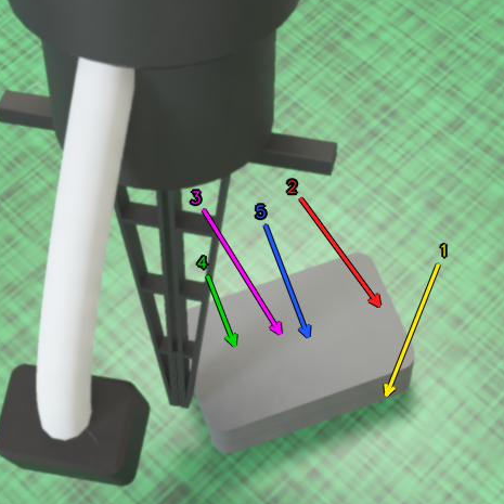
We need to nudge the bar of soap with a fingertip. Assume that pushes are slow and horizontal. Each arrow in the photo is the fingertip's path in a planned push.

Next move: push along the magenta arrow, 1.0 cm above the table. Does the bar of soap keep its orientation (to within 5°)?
Yes.
